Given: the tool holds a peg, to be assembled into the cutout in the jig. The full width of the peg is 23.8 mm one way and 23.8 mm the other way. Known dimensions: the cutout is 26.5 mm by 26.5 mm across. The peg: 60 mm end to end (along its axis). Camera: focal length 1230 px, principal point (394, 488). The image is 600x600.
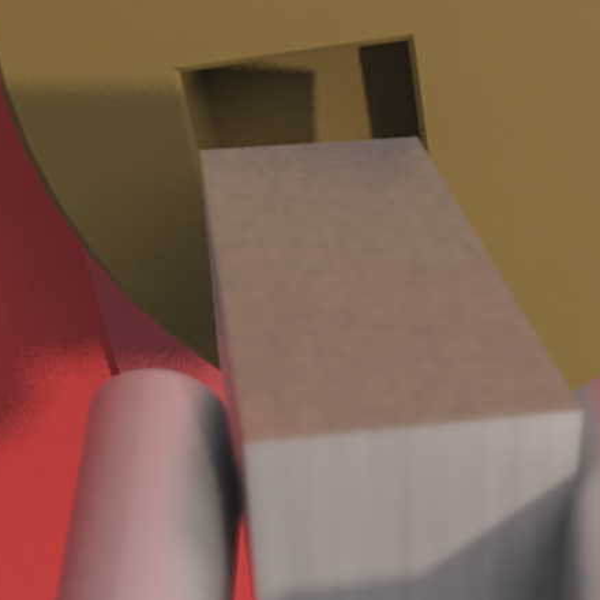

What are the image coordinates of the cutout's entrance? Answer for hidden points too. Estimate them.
(312, 169)

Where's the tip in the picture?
(314, 246)

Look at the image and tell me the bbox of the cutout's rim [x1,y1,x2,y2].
[178, 41, 435, 283]

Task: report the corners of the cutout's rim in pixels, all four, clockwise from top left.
(178, 73), (408, 41), (435, 256), (228, 283)

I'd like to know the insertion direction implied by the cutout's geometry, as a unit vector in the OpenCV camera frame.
[0.00, -0.58, 0.82]

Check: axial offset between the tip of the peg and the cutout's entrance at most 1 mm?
No

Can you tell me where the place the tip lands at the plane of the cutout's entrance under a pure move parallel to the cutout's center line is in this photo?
(319, 204)

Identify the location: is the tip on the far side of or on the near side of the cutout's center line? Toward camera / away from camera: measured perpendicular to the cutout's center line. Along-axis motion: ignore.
Far side

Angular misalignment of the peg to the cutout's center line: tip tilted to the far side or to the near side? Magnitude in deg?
3° to the far side

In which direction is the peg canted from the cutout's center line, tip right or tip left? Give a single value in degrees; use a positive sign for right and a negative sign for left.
-10

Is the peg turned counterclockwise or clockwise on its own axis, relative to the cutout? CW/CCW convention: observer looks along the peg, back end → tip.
Clockwise

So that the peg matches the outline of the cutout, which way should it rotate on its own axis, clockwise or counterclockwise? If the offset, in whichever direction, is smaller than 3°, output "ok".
Counterclockwise
